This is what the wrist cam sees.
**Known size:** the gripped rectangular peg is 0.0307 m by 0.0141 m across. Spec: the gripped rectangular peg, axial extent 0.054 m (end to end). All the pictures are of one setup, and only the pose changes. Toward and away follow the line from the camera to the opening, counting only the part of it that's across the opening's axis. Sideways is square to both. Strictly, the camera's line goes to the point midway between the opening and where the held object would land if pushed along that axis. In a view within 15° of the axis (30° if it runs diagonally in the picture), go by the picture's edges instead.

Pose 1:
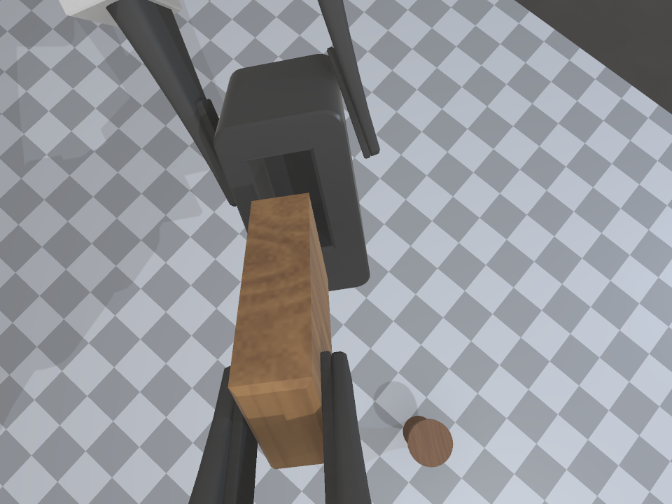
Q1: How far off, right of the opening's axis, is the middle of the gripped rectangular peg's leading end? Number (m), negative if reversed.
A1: 0.0004
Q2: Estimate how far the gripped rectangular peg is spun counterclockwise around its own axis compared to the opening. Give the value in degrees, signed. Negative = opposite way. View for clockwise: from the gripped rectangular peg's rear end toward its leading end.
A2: -2
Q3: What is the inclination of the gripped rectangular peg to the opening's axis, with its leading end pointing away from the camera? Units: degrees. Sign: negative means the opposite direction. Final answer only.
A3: 0
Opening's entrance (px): (292, 208)

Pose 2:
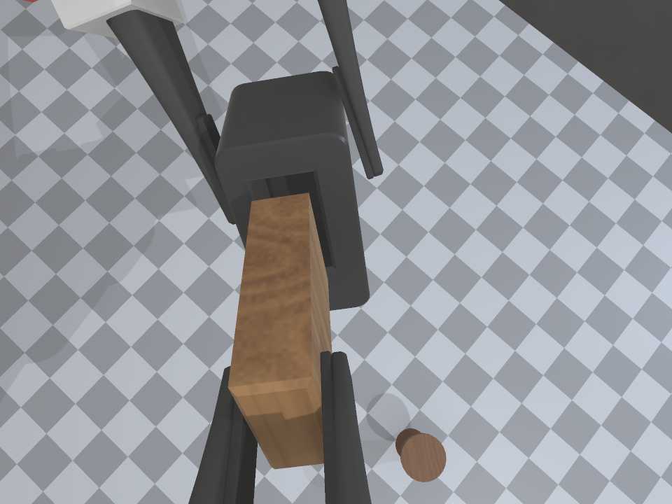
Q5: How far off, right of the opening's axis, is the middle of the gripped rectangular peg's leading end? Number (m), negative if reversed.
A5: 0.0000
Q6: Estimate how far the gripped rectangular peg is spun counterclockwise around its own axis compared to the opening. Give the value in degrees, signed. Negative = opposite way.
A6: 0
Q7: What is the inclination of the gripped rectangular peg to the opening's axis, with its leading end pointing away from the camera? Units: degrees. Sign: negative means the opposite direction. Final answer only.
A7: 0
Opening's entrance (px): (293, 229)

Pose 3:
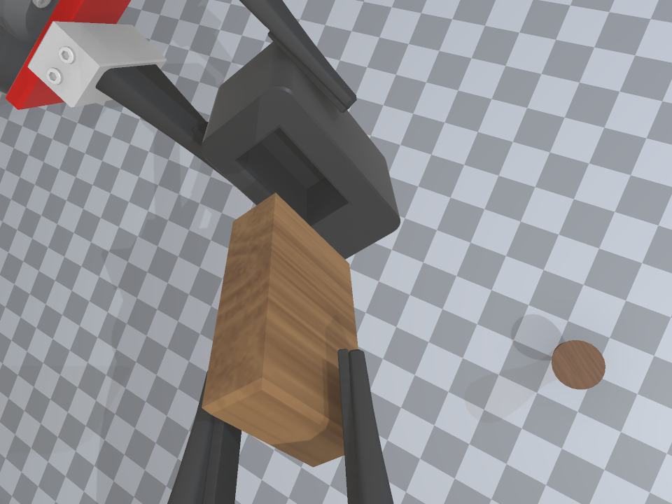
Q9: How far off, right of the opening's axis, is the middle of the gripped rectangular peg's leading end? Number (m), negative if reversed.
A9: 0.0002
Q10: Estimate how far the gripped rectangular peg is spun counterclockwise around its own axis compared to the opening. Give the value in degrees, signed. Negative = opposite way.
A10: 0
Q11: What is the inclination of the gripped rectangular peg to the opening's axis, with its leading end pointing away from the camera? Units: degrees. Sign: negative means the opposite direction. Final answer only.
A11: 0
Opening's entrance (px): (294, 184)

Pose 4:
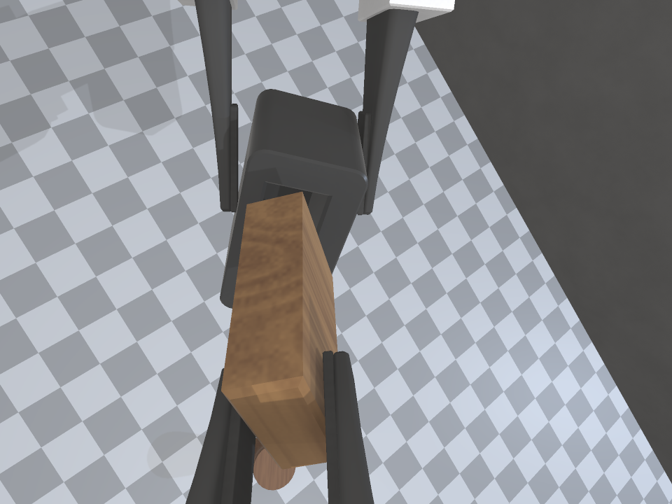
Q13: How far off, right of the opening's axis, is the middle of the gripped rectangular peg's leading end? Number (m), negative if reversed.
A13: 0.0023
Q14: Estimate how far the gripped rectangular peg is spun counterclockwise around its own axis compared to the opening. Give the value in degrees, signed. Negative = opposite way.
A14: 30
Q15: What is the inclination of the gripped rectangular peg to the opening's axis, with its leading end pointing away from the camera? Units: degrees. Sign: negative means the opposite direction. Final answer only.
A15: 0
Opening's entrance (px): (284, 236)

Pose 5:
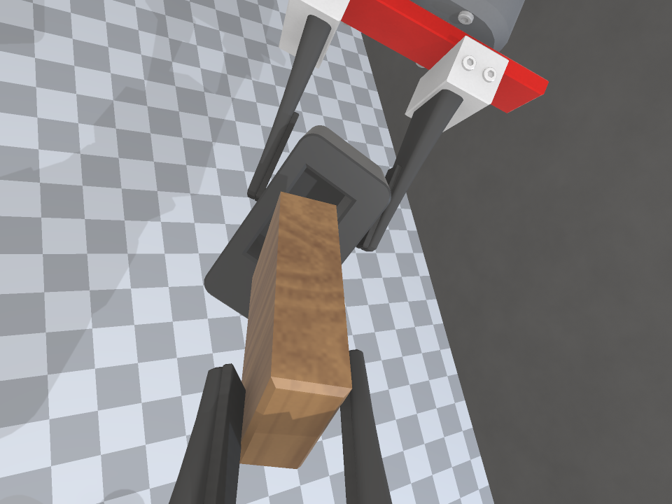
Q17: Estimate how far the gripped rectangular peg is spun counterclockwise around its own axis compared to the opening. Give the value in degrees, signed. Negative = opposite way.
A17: 17
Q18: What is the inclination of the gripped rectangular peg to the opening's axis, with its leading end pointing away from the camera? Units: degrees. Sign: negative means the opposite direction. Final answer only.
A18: -21
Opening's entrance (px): (297, 227)

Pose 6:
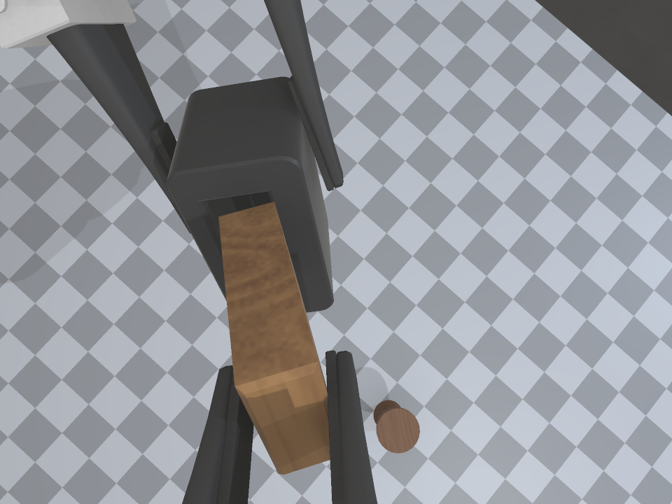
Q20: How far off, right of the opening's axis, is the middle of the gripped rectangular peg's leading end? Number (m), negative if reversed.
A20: 0.0028
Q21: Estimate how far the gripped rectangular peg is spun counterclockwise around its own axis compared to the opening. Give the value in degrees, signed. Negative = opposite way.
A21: 0
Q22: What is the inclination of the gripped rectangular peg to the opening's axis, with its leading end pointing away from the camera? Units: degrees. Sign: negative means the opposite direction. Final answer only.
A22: 12
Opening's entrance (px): (252, 244)

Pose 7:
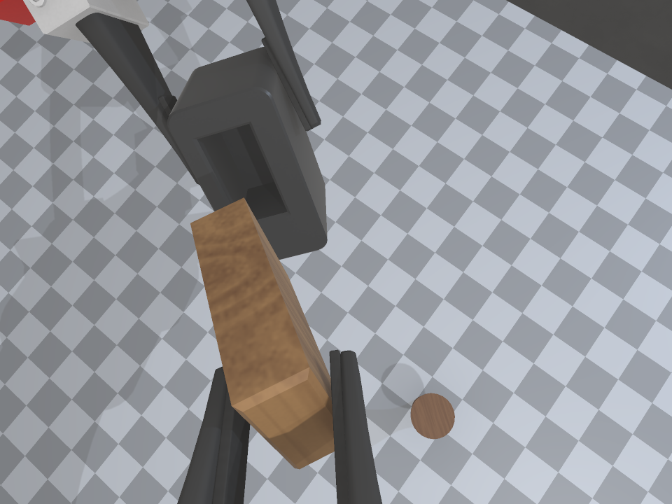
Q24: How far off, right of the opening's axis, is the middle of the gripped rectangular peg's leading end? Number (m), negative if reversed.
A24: 0.0031
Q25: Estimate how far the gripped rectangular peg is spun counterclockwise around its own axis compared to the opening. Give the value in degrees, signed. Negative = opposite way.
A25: 1
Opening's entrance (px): (244, 179)

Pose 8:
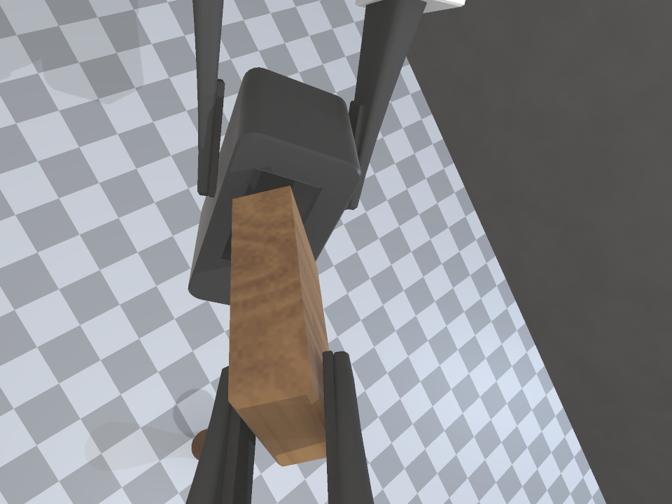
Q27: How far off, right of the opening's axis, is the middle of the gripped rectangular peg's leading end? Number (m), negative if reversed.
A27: 0.0032
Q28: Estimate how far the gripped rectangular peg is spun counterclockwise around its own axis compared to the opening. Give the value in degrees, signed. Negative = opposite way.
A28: 34
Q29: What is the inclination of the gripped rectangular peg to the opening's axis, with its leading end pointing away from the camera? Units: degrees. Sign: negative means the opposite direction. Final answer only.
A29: -2
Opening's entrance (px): (266, 227)
